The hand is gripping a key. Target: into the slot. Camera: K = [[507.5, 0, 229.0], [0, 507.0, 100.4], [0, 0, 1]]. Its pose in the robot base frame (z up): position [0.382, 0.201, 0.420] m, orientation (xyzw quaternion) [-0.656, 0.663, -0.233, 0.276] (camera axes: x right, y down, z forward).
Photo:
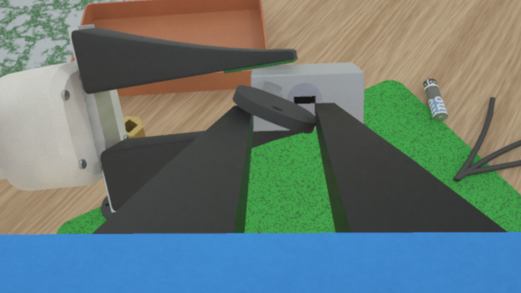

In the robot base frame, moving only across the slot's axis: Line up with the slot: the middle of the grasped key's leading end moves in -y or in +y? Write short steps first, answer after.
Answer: Move right ≈ 12.7 mm, along [-0.05, -1.00, -0.01]
Move down in the image ≈ 5.4 mm, along [-0.59, 0.04, -0.81]
y: 12.7 × -1.0 + 5.4 × 0.04 = -12.5 mm
So: -y

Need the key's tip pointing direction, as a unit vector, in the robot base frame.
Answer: [0.80, -0.03, -0.60]

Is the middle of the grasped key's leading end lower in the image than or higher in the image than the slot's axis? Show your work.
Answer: Tip at [273, 86], slot at [304, 100]
Gap along the axis ≈ 0.2 mm
Pushed straight in, it lands at [273, 86]
Its miss has a component of 13.1 px up in the image
Scale that way ≈ 2.41 px/mm
Offset = 13.1 / 2.41 = 5.4 mm
So: higher

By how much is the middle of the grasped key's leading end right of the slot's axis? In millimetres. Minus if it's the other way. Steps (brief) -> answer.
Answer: Tip at [273, 86], slot at [304, 100]
Gap along the axis ≈ 0.2 mm
Pushed straight in, it lands at [273, 86]
Its miss has a component of 31.4 px left
Scale that way ≈ 2.47 px/mm
Offset = 31.4 / 2.47 = 12.7 mm
So: -12.7

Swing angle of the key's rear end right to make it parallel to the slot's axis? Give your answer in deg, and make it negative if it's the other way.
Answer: 0

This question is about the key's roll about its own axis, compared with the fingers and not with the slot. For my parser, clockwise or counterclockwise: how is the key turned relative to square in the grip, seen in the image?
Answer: clockwise

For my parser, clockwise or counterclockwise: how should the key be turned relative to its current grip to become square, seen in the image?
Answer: counterclockwise

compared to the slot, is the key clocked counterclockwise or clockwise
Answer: clockwise

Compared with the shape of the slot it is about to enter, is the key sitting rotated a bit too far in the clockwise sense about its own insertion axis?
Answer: Yes
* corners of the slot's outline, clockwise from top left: [293, 96], [315, 95], [315, 103], [293, 104]
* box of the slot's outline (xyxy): [293, 95, 315, 104]
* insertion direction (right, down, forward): [0.08, -0.20, 0.98]
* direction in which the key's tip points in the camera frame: [0.08, -0.19, 0.98]
